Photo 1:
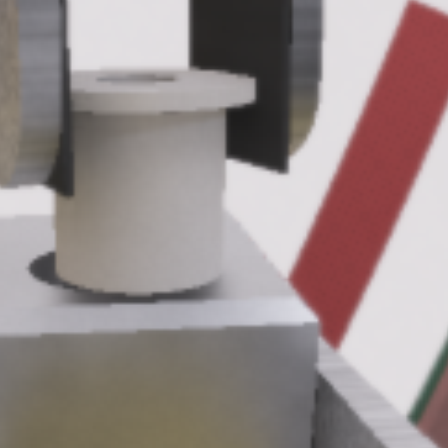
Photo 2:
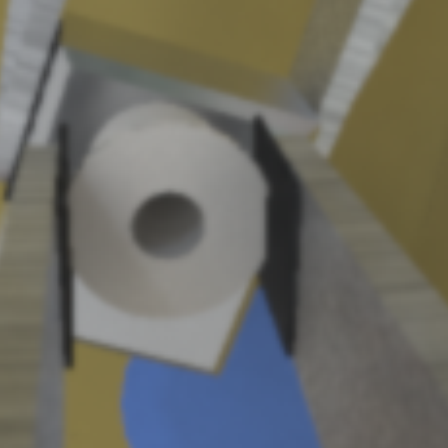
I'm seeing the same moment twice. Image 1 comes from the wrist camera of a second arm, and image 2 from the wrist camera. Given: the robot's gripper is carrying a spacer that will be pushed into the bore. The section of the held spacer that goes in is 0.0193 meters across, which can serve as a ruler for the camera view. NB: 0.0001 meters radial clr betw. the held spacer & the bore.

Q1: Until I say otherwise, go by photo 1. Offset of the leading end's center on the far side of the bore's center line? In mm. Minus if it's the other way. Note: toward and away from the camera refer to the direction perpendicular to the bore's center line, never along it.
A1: -3

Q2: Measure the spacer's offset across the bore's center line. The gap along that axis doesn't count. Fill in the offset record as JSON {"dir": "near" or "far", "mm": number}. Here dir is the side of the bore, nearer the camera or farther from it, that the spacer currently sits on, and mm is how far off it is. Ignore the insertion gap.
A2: {"dir": "near", "mm": 3}

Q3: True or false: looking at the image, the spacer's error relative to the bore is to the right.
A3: True

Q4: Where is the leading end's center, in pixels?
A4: [139, 267]

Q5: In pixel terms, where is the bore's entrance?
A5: [110, 265]

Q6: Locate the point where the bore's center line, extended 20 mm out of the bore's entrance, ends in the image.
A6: [107, 97]

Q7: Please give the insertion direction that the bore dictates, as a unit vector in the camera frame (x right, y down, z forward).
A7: [0.03, 0.96, 0.29]

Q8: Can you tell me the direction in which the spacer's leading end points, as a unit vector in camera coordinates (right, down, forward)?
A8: [0.03, 0.96, 0.29]

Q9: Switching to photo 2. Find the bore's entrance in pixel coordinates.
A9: [168, 193]

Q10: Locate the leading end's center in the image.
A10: [155, 167]

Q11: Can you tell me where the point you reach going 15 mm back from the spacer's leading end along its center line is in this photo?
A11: [164, 206]

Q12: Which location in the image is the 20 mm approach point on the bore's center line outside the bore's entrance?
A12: [181, 249]

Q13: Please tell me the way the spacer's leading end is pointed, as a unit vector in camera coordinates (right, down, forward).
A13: [-0.02, -0.23, 0.97]

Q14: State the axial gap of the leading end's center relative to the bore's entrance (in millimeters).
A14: 1

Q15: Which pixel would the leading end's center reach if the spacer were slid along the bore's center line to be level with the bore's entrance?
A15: [155, 165]

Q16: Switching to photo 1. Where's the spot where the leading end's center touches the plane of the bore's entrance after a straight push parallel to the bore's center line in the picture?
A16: [139, 273]
